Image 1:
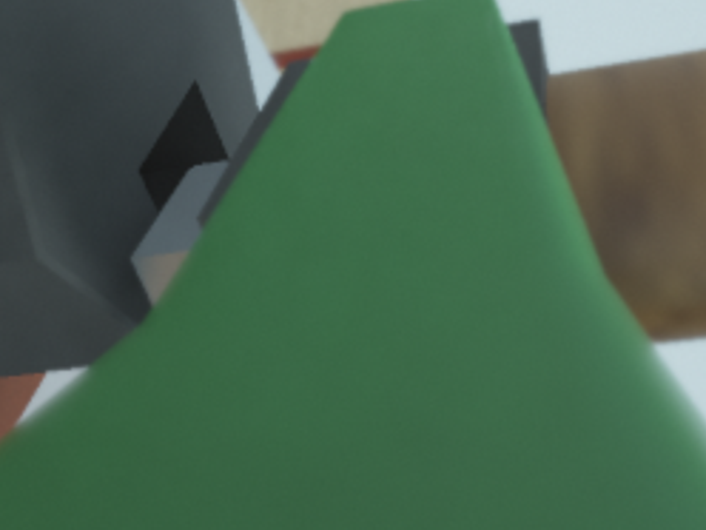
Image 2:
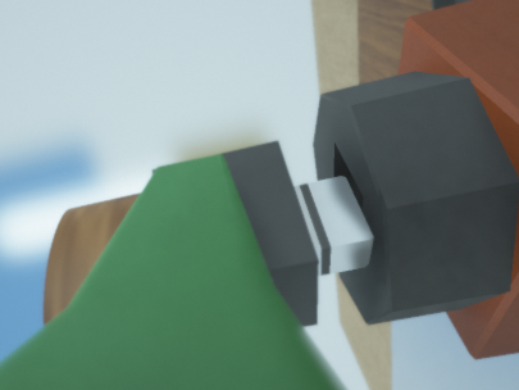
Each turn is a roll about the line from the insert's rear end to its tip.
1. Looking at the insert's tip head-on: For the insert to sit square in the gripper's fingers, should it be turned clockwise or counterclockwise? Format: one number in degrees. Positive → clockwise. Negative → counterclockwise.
11
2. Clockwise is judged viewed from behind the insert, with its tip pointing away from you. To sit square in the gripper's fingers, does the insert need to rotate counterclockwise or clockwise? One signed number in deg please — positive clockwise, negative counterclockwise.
-11
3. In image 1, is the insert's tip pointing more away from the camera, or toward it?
away
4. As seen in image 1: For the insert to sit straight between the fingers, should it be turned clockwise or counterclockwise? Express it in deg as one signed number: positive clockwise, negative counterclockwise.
-11
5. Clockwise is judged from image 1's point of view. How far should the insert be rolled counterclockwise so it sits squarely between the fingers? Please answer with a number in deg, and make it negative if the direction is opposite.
11
